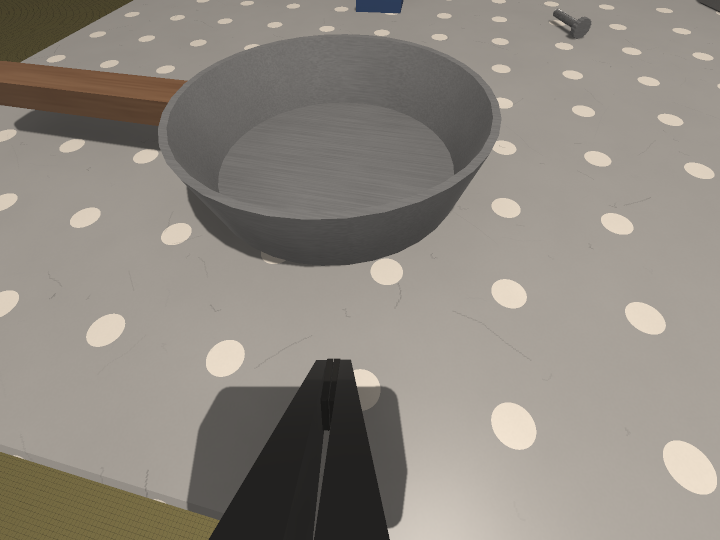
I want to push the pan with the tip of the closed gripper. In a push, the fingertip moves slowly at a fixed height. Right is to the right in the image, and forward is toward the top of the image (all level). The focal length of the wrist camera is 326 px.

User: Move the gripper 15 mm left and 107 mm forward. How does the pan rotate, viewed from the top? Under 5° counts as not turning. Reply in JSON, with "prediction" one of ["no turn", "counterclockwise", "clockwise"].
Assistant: {"prediction": "no turn"}

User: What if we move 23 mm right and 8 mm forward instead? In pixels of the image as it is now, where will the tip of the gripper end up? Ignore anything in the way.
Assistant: [400, 349]

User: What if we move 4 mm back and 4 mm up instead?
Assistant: [333, 379]
